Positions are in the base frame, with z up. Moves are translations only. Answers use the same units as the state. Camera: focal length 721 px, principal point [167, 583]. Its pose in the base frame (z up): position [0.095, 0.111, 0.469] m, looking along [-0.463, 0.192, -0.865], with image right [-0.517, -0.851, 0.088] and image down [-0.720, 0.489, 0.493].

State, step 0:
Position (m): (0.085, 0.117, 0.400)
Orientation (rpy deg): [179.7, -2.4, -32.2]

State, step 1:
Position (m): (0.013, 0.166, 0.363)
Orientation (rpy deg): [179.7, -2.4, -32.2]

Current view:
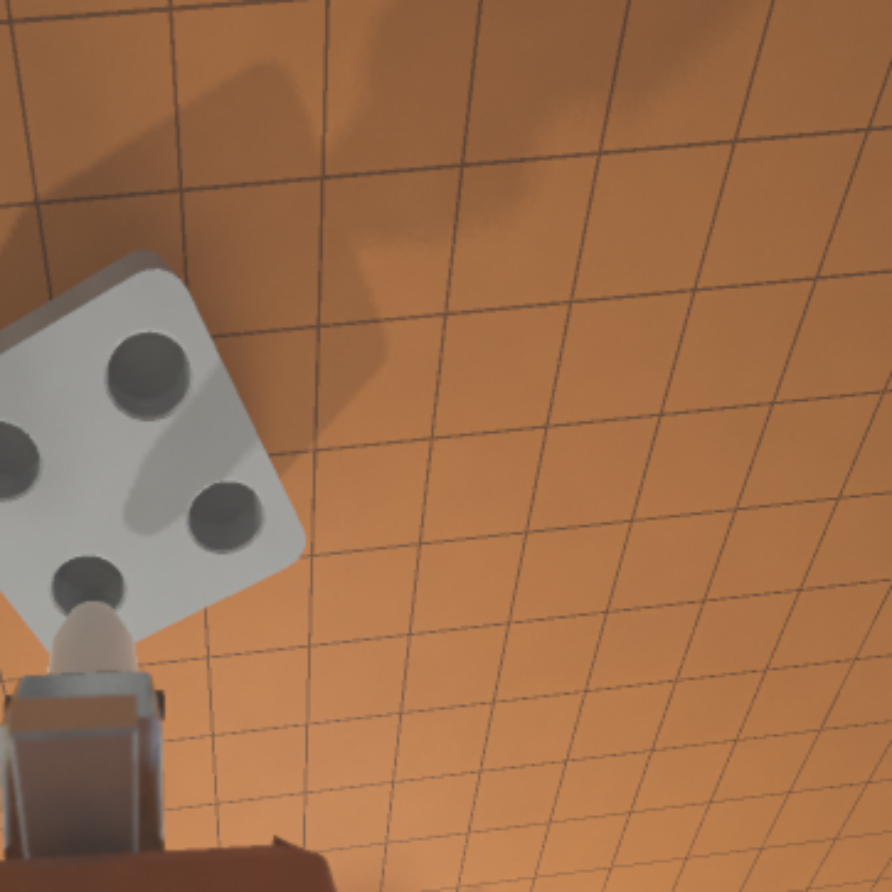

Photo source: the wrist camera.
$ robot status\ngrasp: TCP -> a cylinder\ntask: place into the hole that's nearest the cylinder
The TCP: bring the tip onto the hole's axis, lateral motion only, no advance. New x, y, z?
(0.011, 0.169, 0.363)
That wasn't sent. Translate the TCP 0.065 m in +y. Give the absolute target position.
(0.013, 0.231, 0.363)
